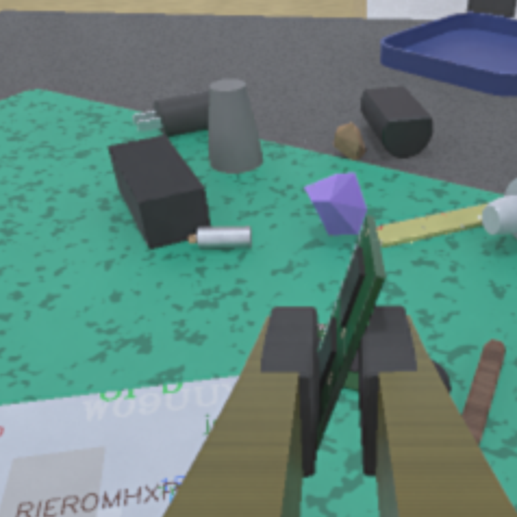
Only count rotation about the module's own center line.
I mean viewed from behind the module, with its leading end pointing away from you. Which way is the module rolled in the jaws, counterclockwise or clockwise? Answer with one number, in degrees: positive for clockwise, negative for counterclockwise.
19

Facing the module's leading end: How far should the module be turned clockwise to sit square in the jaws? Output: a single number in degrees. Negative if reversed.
19

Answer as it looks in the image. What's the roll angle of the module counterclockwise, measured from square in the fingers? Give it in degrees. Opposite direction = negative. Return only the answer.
-19

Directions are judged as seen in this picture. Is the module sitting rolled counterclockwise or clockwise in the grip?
clockwise
